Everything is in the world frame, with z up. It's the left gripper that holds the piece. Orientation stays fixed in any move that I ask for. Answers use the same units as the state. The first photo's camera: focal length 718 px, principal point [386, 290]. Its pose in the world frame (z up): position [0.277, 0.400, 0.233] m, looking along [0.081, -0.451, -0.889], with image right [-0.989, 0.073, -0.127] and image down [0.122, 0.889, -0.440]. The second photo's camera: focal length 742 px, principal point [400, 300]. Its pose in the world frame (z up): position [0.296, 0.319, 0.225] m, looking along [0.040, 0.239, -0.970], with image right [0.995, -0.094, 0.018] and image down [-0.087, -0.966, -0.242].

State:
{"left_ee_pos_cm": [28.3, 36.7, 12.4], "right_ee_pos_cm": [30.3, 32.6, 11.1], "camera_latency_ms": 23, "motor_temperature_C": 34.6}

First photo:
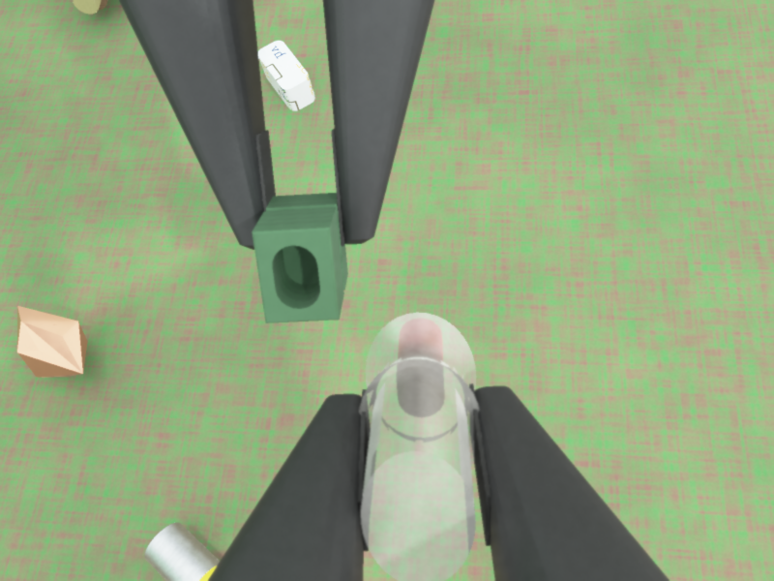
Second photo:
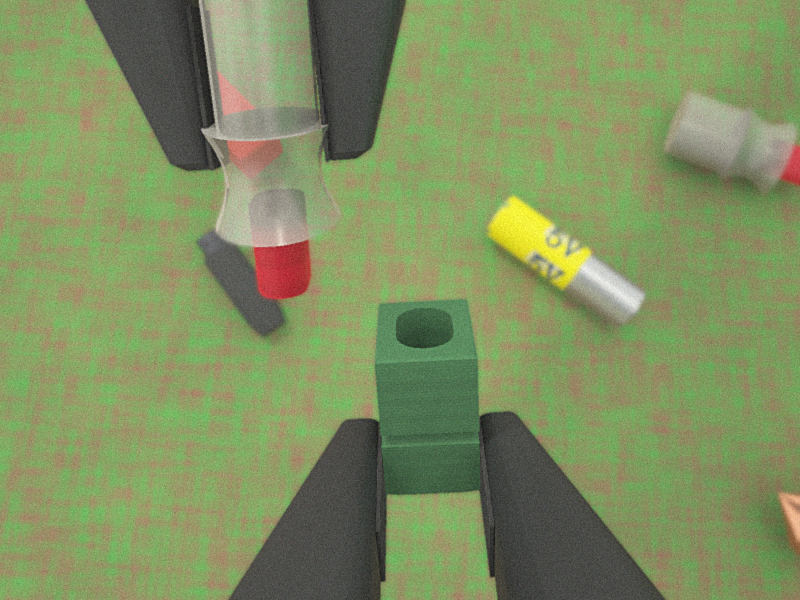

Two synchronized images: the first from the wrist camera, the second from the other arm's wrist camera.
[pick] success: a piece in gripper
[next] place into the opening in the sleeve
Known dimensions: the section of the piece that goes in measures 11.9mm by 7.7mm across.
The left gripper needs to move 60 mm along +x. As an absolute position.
[34.3, 36.7, 12.4]
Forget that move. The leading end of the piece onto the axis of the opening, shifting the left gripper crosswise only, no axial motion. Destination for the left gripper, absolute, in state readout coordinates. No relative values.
[30.3, 35.7, 13.6]
